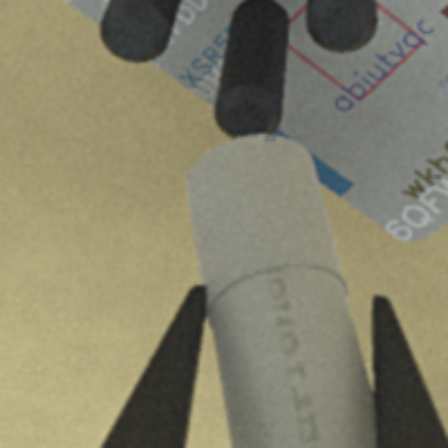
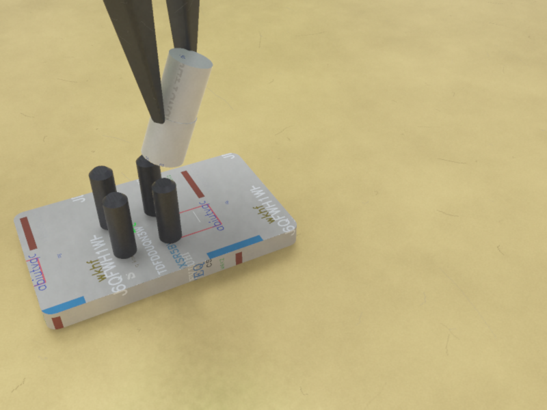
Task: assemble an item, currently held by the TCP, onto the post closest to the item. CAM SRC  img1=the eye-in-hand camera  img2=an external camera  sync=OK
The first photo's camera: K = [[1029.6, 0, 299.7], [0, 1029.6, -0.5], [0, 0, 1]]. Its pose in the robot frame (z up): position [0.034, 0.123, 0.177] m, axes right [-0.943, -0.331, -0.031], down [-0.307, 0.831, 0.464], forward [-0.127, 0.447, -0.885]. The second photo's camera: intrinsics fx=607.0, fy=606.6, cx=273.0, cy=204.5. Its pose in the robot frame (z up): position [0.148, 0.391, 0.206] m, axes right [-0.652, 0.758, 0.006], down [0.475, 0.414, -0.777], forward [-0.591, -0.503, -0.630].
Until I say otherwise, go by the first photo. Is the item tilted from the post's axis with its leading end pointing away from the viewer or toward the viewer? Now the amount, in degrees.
14 degrees toward
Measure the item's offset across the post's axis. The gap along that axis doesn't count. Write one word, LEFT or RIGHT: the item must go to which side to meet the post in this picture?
LEFT
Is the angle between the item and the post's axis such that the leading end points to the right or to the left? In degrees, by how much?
16 degrees left
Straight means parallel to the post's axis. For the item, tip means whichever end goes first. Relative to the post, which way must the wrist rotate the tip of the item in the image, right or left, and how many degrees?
Right, 16 degrees
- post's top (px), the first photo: (247,121)
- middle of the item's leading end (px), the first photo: (249,175)
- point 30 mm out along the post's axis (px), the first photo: (229,251)
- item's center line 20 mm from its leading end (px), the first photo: (276,296)
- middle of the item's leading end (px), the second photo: (162,156)
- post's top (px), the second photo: (163,182)
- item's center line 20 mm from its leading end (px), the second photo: (174,115)
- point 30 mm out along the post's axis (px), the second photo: (155,124)
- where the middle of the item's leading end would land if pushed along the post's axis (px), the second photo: (165,180)
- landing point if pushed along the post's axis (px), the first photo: (256,123)
